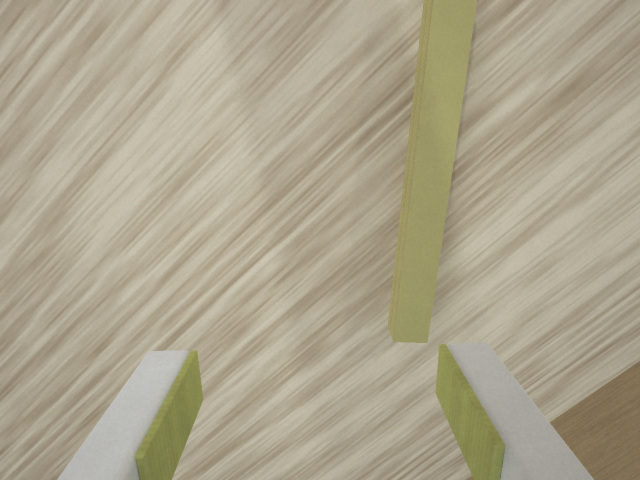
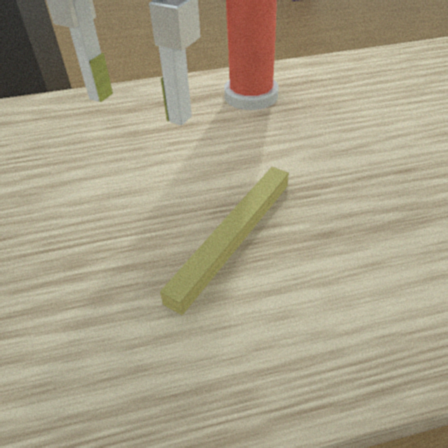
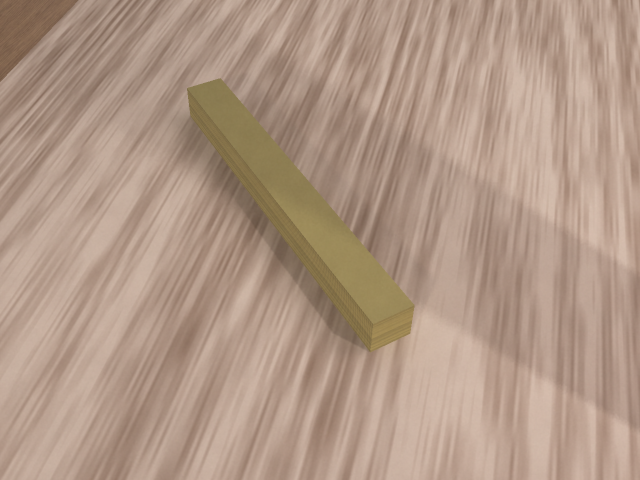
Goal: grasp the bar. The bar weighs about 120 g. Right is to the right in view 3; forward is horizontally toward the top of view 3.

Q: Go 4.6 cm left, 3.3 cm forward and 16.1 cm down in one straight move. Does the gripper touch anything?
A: Yes.
